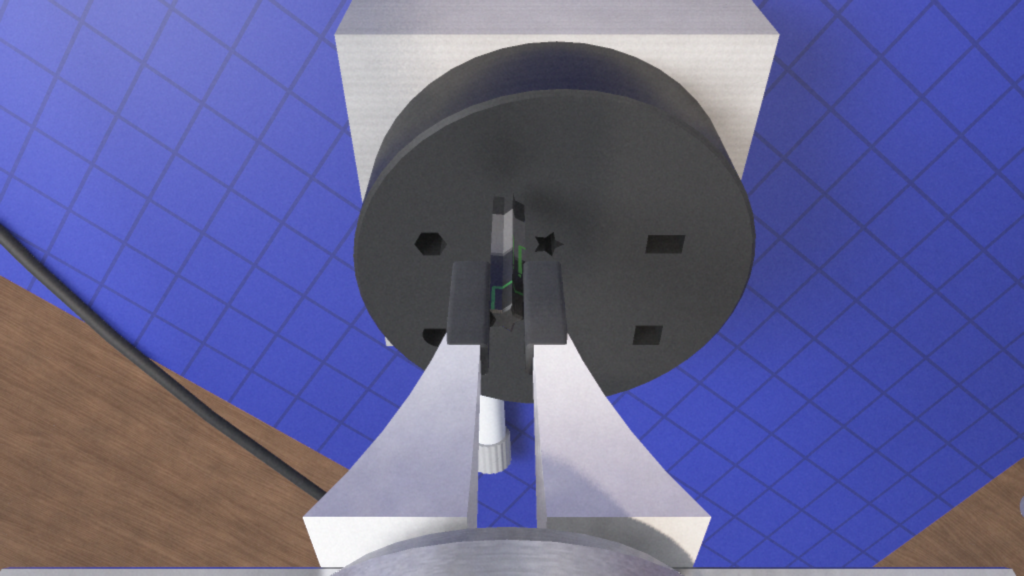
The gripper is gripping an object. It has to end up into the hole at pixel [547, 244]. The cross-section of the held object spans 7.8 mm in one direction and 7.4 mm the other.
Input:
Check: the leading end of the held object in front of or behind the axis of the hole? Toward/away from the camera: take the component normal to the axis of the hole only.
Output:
In front
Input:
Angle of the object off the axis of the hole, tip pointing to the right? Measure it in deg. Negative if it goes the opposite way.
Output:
+0.6
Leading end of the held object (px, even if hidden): (507, 203)
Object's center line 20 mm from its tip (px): (506, 255)
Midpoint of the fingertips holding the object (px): (506, 275)
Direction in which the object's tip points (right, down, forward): [0.01, -0.66, 0.75]
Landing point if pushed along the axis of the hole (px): (507, 188)
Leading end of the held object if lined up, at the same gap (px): (549, 260)
